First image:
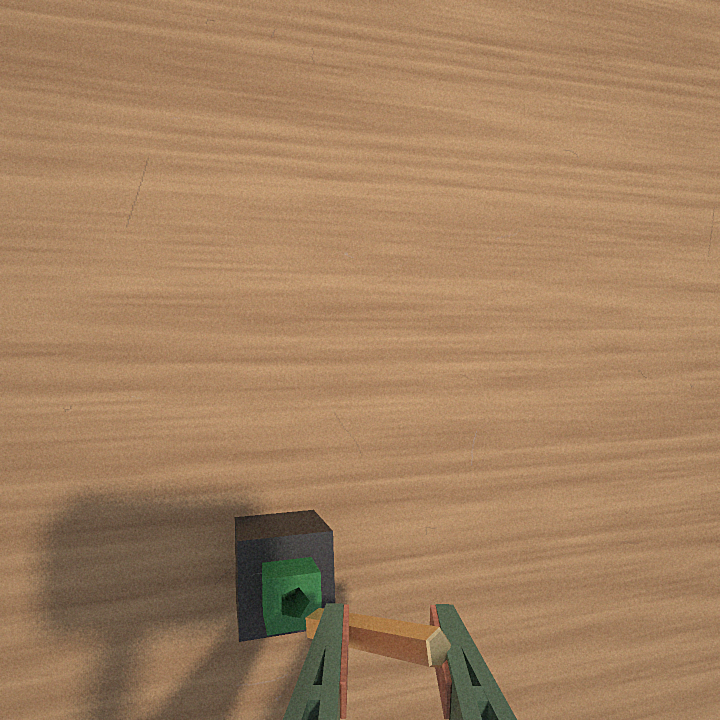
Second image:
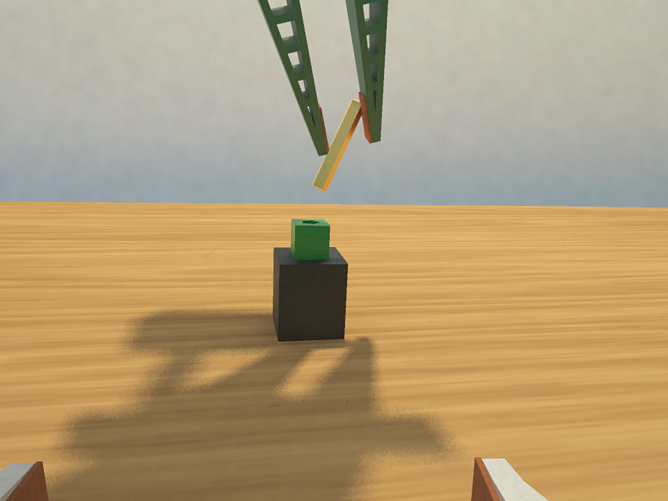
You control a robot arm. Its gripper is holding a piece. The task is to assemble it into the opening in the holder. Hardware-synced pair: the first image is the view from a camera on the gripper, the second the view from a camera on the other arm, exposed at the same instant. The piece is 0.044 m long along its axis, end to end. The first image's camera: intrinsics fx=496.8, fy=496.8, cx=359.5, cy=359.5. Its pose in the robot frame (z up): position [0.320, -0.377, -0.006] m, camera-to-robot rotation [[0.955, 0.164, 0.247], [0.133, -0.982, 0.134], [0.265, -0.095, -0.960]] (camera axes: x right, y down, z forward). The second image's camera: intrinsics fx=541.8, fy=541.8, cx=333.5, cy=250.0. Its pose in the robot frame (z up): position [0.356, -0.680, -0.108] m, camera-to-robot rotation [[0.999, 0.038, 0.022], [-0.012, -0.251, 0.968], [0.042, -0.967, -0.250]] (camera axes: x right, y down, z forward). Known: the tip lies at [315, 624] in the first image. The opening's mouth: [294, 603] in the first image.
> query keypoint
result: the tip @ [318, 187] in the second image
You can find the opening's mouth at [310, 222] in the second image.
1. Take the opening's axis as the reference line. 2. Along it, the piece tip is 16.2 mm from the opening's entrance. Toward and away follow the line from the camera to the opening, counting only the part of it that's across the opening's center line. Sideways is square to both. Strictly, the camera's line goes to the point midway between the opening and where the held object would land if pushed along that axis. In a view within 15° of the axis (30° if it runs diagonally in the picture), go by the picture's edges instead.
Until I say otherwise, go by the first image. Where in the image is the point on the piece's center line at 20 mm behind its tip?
[363, 634]

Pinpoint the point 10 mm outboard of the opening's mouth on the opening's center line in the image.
[299, 616]

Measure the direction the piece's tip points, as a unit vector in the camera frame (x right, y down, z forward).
[-0.64, 0.27, 0.72]

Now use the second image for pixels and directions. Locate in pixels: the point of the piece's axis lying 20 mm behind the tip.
[336, 149]

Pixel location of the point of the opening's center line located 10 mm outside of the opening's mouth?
[311, 201]

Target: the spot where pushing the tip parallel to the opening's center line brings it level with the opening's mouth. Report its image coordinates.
[317, 222]

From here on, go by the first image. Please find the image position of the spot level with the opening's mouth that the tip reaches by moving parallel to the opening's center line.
[305, 601]

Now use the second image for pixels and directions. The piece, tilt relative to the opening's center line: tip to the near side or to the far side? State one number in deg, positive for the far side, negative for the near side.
-15

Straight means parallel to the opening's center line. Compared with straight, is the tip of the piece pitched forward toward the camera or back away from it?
The tip is pitched forward toward the camera.

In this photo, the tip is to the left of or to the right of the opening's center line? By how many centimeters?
0.3 cm right

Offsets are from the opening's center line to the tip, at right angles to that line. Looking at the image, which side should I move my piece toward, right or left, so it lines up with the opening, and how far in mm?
Left, 3 mm

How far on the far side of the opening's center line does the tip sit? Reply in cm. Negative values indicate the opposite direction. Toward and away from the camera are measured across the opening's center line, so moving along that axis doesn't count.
0.1

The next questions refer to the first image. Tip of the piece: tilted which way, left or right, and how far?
27° to the left

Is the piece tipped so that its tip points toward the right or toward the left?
Its tip points toward the left.
